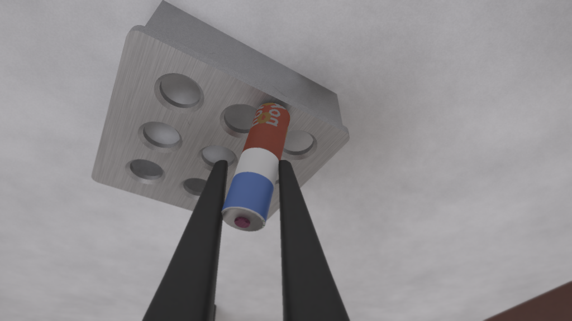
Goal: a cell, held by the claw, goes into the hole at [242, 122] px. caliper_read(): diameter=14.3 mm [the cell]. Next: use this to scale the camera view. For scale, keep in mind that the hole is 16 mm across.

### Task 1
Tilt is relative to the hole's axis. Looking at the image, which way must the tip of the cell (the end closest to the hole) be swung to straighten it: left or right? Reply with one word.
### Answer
left
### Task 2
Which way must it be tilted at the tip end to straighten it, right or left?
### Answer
left
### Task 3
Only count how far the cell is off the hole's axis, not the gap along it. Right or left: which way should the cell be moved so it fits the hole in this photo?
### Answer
left
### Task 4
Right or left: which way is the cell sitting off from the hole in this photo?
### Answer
right
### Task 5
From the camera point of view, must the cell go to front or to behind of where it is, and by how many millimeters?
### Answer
To behind, 7 mm
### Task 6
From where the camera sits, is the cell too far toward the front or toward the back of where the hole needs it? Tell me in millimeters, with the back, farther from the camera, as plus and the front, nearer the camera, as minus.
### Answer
-7 mm
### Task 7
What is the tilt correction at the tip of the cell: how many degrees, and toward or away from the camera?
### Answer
3° away from the camera
